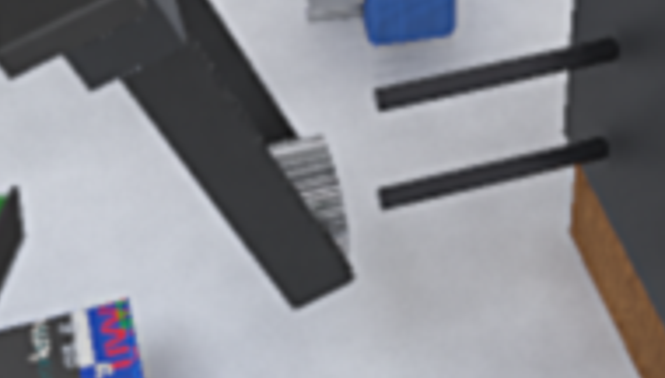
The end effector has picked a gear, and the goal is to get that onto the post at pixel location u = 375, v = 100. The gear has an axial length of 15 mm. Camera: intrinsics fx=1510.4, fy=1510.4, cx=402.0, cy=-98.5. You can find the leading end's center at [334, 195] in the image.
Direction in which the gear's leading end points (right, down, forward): [0.96, -0.19, 0.21]
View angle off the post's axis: 80 degrees
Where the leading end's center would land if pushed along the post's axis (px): [373, 186]
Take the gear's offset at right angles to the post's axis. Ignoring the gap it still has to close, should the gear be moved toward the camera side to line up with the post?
Yes
